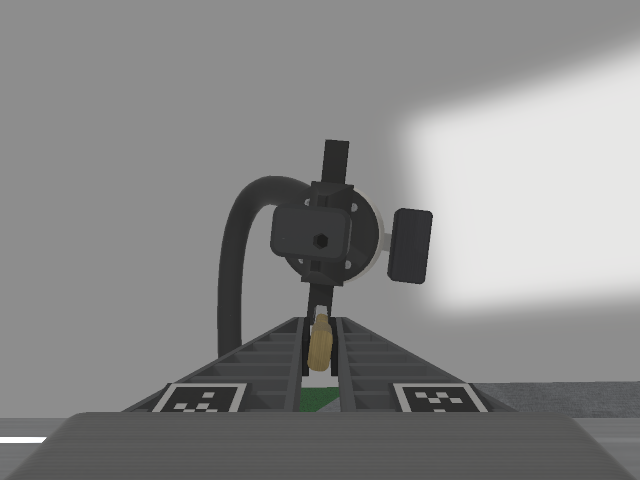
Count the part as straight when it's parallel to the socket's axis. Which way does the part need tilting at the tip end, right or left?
Right
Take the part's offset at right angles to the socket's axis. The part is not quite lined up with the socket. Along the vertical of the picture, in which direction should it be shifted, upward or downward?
Upward
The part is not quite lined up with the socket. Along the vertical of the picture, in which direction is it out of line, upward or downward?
Downward
